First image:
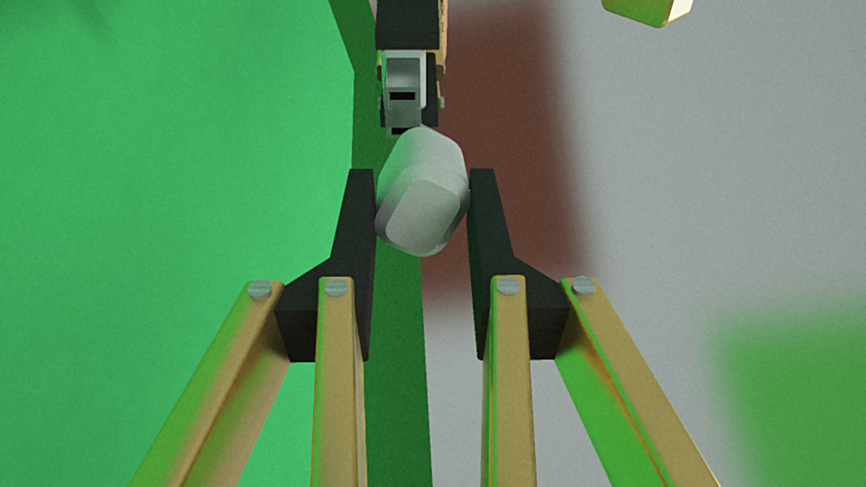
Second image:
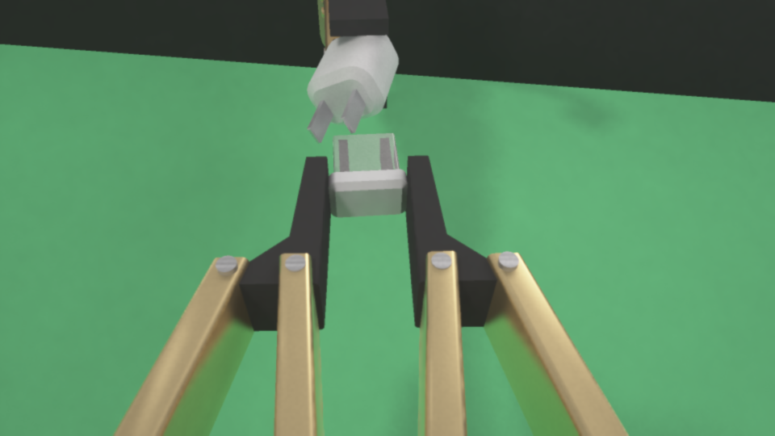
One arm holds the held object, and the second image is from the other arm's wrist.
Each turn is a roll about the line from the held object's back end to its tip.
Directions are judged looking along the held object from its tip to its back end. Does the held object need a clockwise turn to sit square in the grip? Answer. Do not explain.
yes
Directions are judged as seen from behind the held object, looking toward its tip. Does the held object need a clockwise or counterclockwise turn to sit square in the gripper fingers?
counterclockwise
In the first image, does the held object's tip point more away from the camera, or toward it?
away
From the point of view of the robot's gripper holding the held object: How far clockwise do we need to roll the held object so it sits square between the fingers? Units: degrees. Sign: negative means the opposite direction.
-28
